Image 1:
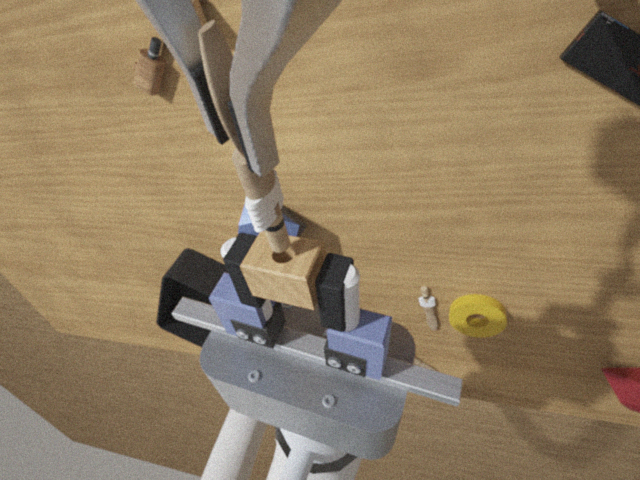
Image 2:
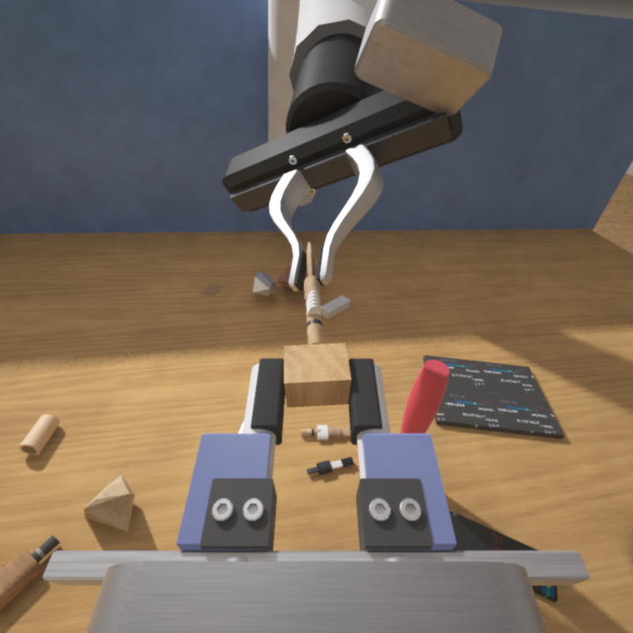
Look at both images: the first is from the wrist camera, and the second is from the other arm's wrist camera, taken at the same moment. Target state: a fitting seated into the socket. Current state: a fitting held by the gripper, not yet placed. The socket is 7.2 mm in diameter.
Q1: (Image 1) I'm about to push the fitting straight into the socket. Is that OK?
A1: No. Swing the fitting's back end 2° further from the camera, pivoting on its leading end. Then push it straight in.
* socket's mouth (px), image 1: (283, 254)
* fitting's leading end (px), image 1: (280, 244)
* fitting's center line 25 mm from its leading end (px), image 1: (260, 184)
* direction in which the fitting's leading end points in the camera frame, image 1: [0.13, 0.62, 0.77]
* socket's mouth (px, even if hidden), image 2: (316, 356)
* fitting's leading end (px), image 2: (316, 347)
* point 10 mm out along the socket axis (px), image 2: (315, 336)
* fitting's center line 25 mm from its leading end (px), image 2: (313, 301)
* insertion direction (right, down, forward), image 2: [0.06, 0.71, -0.70]
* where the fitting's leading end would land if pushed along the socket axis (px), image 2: (316, 356)
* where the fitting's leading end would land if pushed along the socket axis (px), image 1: (283, 253)
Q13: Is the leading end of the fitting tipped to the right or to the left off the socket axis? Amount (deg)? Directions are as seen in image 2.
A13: left, 1°
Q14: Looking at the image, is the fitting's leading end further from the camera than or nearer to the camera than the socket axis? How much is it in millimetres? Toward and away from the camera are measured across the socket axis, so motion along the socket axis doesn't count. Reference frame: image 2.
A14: 0 mm
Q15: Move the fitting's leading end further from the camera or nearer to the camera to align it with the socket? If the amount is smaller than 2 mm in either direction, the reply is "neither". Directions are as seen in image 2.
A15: neither
